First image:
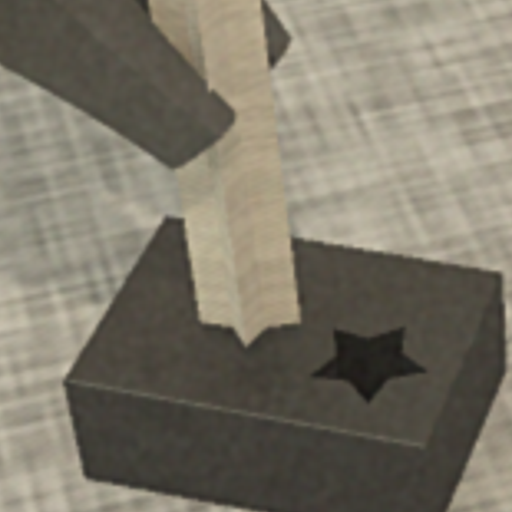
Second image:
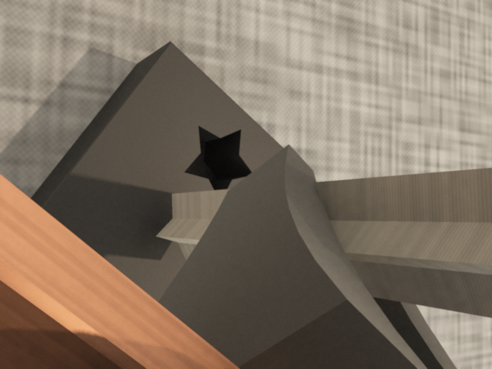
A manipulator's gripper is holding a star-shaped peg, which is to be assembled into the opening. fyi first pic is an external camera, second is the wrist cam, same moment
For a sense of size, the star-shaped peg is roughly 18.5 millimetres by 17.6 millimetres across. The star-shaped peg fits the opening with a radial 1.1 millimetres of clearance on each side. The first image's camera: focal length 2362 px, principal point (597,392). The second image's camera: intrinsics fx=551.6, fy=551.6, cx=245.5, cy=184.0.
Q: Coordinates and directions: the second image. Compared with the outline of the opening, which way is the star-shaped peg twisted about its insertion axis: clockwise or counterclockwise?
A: It's twisted clockwise.

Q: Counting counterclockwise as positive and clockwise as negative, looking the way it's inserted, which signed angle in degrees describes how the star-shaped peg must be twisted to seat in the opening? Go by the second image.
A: 4°

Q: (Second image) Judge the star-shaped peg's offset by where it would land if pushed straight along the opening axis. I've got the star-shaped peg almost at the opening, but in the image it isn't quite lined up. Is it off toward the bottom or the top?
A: bottom

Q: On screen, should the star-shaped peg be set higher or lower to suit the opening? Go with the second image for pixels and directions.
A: higher

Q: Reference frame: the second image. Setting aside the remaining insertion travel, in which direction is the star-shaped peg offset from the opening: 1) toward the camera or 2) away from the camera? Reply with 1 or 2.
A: 1
